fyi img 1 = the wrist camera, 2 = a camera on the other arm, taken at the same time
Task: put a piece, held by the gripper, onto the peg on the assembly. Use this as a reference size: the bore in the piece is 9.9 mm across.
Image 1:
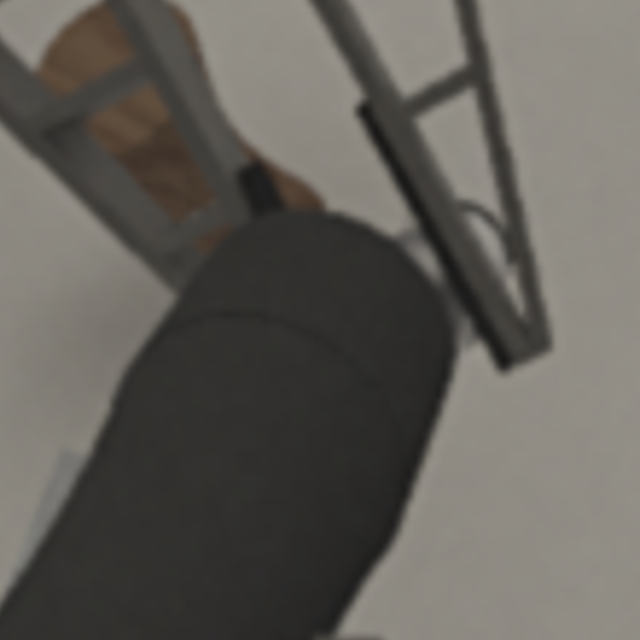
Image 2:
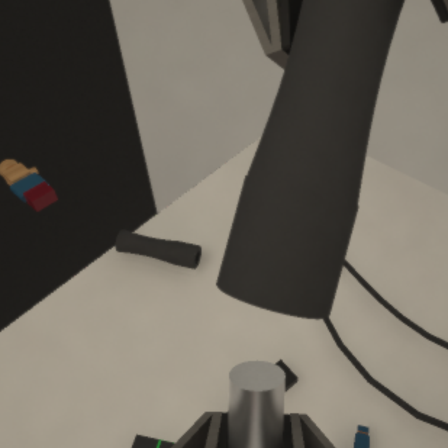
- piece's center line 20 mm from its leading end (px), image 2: (305, 175)
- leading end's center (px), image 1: (319, 337)
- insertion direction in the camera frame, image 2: [-0.03, 0.98, 0.20]
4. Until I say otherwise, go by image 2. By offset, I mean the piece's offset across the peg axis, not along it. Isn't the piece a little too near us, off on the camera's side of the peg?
Yes
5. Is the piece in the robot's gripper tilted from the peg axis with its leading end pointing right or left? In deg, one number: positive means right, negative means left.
-13.3
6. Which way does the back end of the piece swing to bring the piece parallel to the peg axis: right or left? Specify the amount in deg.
13.3° left
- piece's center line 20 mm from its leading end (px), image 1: (242, 481)
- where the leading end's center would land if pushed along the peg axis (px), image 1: (344, 312)
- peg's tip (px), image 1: (393, 346)
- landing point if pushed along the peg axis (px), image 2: (269, 388)
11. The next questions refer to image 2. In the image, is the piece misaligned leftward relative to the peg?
No
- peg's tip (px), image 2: (257, 375)
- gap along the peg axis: 15 mm
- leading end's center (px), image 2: (272, 300)
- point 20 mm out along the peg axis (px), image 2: (260, 261)
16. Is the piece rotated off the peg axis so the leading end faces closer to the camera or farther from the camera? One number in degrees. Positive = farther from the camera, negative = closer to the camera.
-12.3
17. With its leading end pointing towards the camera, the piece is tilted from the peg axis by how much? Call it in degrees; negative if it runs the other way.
+12.3
